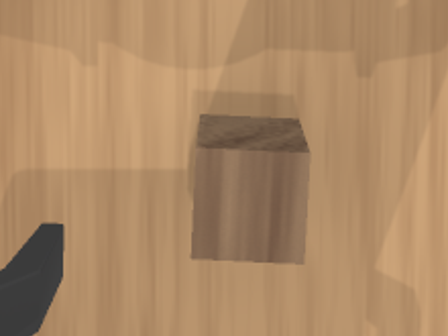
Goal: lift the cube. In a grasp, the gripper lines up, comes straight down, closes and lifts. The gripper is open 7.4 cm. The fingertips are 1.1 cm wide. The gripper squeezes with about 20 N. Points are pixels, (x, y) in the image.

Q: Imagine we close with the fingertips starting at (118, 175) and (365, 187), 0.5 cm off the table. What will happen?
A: It's held firmly, and lifts cleanly.
